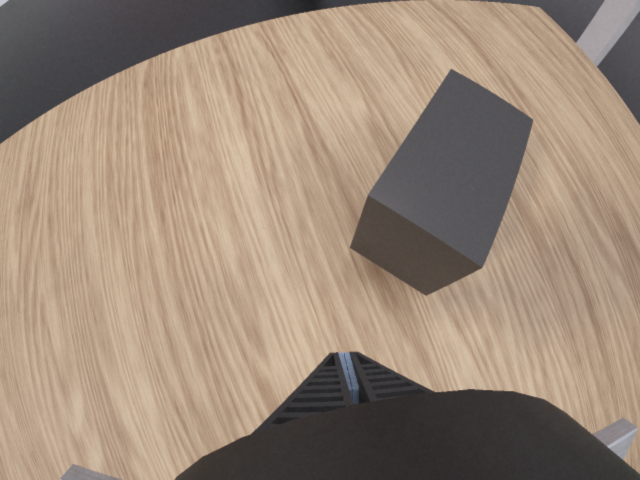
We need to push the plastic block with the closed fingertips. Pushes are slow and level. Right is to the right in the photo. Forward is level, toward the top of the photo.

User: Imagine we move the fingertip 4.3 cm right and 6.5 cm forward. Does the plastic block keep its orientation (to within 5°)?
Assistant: Yes.

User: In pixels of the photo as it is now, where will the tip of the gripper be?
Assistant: (441, 201)

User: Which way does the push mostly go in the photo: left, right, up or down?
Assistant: up

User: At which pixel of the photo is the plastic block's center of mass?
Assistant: (443, 183)

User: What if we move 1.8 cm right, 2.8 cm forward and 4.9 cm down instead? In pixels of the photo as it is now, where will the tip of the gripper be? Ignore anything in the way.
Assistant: (370, 305)

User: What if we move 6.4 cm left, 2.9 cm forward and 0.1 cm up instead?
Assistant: (178, 284)

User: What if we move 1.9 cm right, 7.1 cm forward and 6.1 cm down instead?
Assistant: (364, 235)

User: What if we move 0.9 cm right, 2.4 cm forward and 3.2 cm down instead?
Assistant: (355, 309)

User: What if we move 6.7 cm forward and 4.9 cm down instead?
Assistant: (334, 233)

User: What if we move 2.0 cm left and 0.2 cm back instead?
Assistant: (287, 372)

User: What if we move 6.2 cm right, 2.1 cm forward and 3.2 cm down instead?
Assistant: (460, 311)

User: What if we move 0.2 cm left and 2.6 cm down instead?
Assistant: (334, 361)
